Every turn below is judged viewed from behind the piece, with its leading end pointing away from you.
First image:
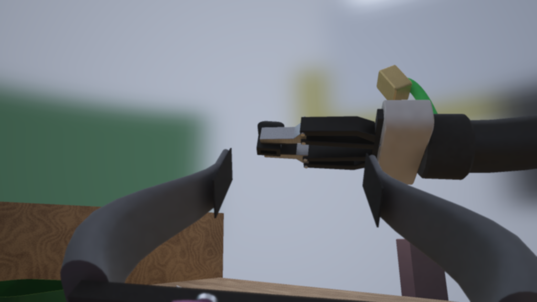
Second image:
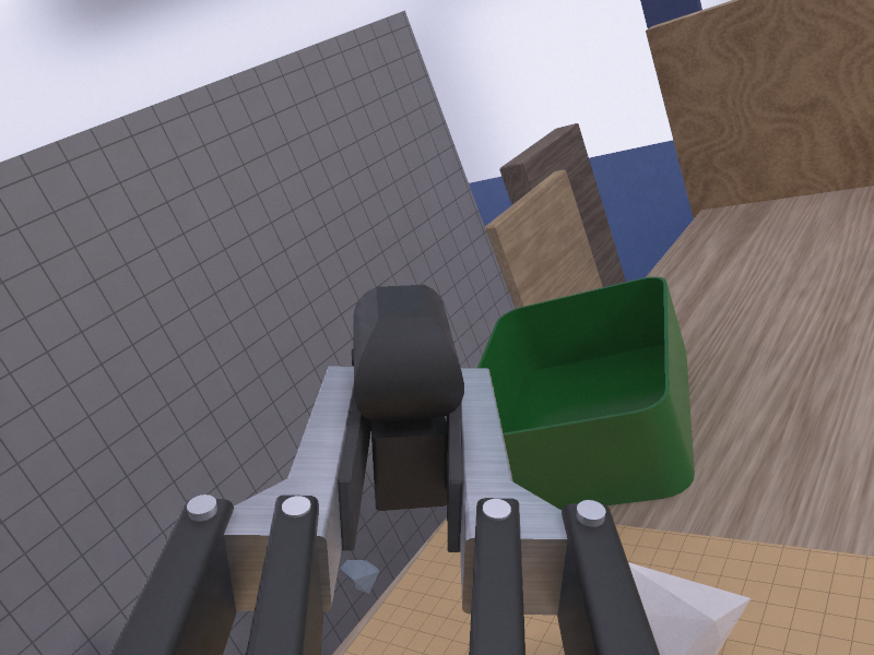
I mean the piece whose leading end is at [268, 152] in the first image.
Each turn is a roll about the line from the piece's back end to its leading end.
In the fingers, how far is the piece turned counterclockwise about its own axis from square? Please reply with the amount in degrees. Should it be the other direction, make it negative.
6
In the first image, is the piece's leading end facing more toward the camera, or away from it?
toward
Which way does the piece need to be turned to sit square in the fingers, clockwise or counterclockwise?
clockwise
